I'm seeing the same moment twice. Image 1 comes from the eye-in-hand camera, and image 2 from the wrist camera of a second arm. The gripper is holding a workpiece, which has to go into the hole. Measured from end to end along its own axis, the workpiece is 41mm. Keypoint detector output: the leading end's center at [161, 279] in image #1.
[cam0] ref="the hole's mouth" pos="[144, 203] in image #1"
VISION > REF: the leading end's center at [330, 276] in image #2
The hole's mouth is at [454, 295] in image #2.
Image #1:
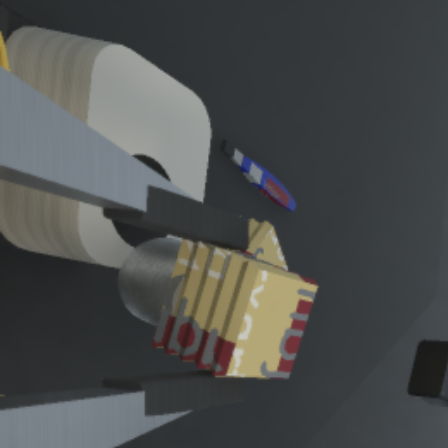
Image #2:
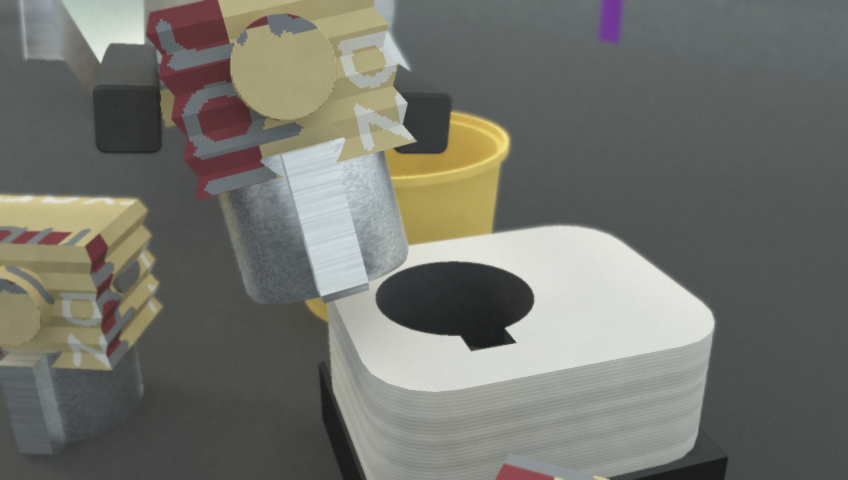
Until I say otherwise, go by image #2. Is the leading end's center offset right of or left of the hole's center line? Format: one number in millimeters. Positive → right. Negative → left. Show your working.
Leading end at [330, 276], hole at [454, 295]
Gap along the axis ≈ 6.8 mm
Pushed straight in, it lands at [333, 315]
Its miss has a component of 122.0 px left
Scale that way ≈ 6.36 px/mm
Offset = 122.0 / 6.36 = 19.2 mm
=> -19.2
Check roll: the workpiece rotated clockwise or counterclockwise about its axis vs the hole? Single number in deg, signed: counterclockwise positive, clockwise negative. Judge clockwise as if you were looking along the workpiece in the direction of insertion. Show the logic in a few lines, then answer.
Across its leading end, its midline runs from [254, 298] to [404, 254]
Matched to the hole, that would run from [254, 299] to [403, 254]
So it's rolled about 2° clockwise
=> -2
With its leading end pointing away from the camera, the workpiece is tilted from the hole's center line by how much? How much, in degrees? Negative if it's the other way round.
-13
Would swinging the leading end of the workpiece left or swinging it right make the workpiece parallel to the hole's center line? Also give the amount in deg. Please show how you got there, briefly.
Leading end at [330, 276]
30 mm back along its center line: [276, 78]
If it were straight, that would be at [318, 78]
The difference has a component of 47.2 px left
At about 7.21 px/mm, that's 47.2 / 7.21 = 6.5 mm
Its rear end leans asin(6.5 / 30) = 13° that way, so its leading end points right
=> 13° left
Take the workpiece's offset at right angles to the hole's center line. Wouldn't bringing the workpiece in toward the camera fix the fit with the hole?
No
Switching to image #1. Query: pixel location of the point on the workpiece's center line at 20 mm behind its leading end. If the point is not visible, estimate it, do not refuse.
[214, 302]
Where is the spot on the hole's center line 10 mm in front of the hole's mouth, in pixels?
[180, 210]
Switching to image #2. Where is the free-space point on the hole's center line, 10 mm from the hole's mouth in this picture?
[455, 238]
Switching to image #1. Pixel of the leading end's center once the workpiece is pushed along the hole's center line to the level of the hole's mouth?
[137, 275]
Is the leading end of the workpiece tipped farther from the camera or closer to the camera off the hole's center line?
farther
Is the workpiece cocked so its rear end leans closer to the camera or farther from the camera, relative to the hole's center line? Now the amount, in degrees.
16° closer
